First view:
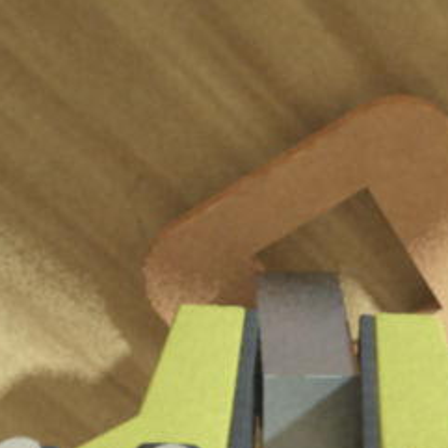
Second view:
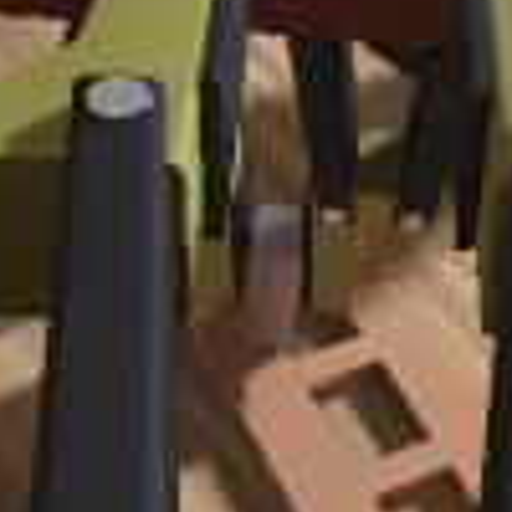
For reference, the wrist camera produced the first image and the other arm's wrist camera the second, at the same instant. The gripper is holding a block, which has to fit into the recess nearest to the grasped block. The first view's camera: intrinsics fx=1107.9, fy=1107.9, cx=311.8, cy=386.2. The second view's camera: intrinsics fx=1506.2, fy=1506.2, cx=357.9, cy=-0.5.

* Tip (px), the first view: [295, 319]
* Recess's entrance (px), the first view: [348, 283]
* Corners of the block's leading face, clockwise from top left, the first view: [255, 271], [337, 271], [332, 363], [254, 364]
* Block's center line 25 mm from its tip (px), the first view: [309, 423]
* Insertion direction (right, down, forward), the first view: [-0.08, -0.55, 0.83]
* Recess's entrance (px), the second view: [304, 311]
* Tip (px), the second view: [269, 316]
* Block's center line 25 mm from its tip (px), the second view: [279, 235]
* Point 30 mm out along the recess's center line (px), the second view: [319, 215]
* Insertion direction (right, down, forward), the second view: [-0.12, 0.79, 0.60]
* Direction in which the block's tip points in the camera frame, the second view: [-0.12, 0.79, 0.60]
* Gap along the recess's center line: 2.0 mm
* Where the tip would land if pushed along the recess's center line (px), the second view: [268, 322]
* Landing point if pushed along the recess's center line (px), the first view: [294, 312]
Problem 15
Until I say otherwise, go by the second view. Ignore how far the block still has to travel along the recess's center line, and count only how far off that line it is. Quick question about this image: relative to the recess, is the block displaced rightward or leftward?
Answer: It's displaced leftward.
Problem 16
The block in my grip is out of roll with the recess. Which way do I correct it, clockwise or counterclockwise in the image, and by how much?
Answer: Counterclockwise, by 33°.
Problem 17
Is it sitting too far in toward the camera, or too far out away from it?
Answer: Too far in toward the camera
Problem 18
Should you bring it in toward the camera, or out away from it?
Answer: Out away from it
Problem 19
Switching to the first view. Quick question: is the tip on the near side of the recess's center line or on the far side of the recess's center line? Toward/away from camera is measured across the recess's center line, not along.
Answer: Far side
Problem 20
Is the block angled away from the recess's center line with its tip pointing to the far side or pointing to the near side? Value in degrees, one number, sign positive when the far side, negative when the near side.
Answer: 0
